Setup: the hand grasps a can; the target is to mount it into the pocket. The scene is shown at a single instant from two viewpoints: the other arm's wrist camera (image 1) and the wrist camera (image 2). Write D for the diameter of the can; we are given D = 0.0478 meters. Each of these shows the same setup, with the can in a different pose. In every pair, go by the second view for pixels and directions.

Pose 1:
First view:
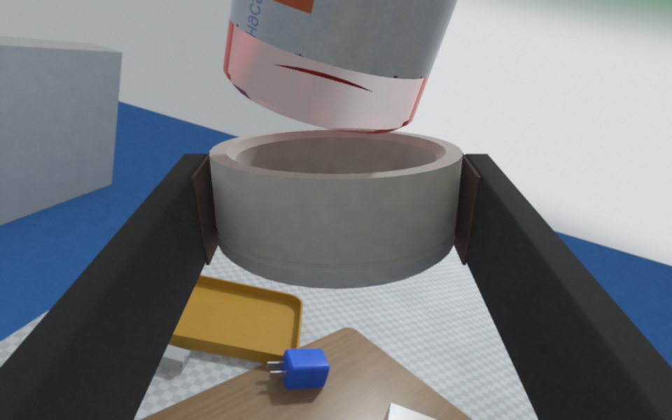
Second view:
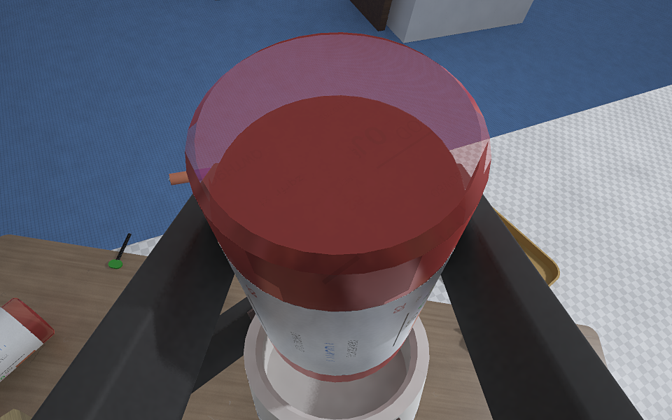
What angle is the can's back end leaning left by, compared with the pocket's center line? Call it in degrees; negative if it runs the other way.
0
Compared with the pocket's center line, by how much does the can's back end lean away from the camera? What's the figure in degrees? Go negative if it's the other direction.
-19

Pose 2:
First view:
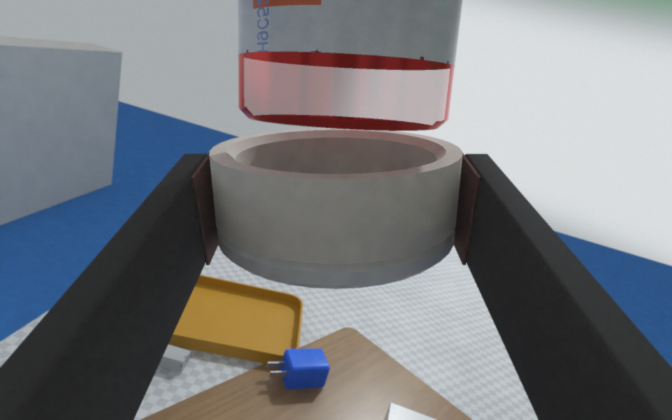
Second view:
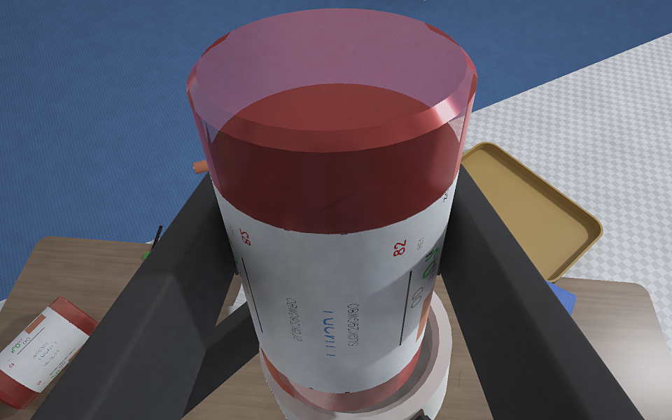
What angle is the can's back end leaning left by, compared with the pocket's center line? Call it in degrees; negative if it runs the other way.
-5

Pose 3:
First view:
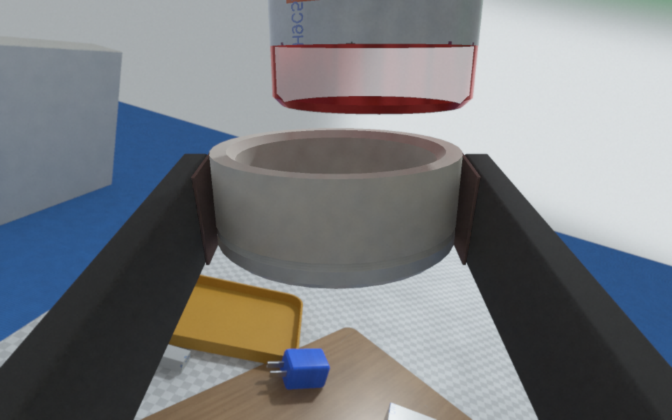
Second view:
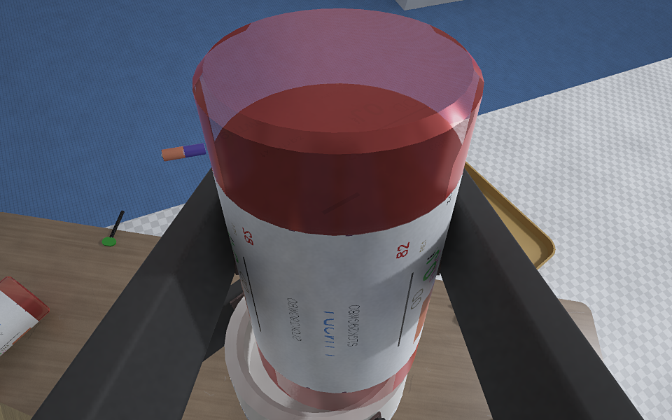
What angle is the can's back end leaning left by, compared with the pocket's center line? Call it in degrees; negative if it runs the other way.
0
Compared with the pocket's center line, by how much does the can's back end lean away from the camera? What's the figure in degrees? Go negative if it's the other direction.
0
